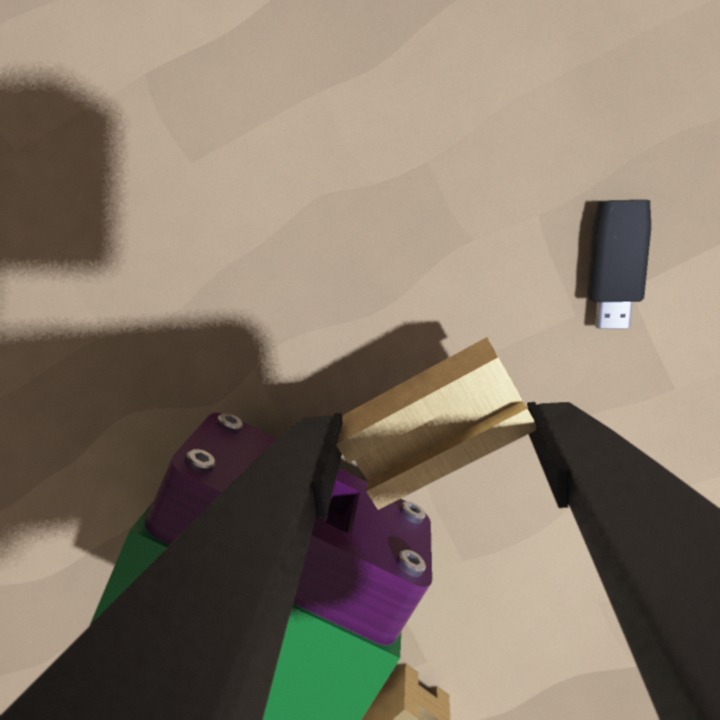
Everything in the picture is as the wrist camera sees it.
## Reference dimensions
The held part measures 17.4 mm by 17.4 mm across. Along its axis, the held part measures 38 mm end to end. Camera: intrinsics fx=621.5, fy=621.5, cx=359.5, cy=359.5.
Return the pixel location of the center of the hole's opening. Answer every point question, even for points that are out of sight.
[318, 493]
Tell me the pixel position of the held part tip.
[360, 460]
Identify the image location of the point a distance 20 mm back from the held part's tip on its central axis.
[437, 419]
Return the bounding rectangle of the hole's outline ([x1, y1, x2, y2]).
[274, 463, 357, 528]
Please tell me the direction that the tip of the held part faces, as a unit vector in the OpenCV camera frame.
[-0.85, 0.48, 0.20]
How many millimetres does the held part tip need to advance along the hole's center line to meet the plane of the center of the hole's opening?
11.0 mm
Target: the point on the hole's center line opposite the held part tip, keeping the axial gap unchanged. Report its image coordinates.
[338, 454]
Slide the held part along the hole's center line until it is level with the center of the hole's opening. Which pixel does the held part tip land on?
[339, 498]
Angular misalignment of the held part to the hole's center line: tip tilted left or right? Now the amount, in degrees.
33° left
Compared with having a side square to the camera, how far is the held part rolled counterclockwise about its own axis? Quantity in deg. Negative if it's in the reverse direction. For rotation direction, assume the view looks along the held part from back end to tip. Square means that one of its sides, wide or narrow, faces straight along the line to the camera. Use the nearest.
20
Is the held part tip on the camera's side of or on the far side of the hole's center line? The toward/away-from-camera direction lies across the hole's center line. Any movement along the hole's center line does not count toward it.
Far side
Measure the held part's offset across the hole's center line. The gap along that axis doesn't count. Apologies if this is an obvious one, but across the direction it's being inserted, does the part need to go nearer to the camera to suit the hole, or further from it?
nearer
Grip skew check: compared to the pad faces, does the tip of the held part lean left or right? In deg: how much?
64° left
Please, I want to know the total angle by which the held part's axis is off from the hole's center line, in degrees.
33
